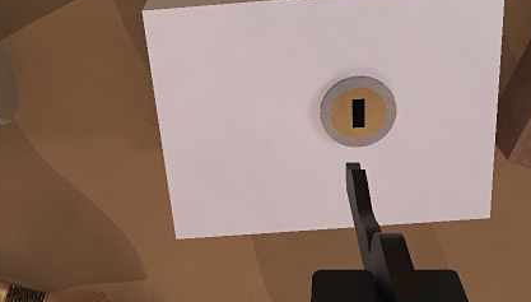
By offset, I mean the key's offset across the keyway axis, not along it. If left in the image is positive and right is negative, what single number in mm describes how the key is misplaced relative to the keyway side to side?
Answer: +4.3 mm
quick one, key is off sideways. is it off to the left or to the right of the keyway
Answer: to the left
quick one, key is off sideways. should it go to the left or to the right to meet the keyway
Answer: to the right
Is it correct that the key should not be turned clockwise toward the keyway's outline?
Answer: Yes
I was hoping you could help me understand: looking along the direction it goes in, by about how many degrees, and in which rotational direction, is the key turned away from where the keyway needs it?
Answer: 5° clockwise
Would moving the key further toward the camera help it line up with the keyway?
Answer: No
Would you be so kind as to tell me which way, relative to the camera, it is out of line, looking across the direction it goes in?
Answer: Toward the camera
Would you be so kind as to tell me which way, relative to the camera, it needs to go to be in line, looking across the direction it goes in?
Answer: Away from the camera
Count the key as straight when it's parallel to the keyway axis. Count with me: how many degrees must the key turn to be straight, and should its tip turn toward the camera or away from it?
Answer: 3 degrees, away from the camera.
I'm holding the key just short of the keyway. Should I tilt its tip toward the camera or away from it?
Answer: Away from the camera.
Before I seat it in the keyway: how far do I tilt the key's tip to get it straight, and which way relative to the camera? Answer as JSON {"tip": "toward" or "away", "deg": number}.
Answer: {"tip": "away", "deg": 3}
